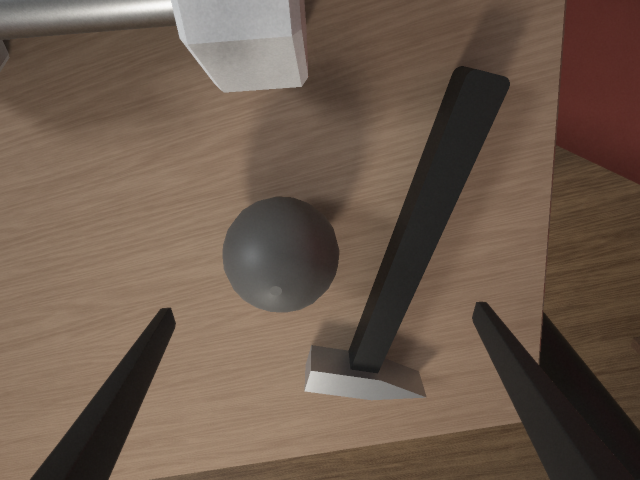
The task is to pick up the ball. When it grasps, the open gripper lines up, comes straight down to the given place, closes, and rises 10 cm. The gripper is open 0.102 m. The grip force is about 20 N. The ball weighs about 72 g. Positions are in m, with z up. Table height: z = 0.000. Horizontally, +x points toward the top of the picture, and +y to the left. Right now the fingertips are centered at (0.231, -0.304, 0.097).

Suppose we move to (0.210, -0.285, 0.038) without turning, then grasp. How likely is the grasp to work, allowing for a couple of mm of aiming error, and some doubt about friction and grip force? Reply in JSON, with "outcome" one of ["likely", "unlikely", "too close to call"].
{"outcome": "likely"}

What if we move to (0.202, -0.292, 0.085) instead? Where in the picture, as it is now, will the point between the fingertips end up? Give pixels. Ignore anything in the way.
(294, 343)

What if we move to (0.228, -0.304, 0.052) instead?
(322, 248)

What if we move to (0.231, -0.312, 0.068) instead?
(341, 263)

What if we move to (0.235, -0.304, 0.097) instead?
(323, 303)

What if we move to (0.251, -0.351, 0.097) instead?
(477, 264)

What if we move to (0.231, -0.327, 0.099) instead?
(393, 315)

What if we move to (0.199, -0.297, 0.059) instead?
(308, 307)

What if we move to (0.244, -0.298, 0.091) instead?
(306, 270)
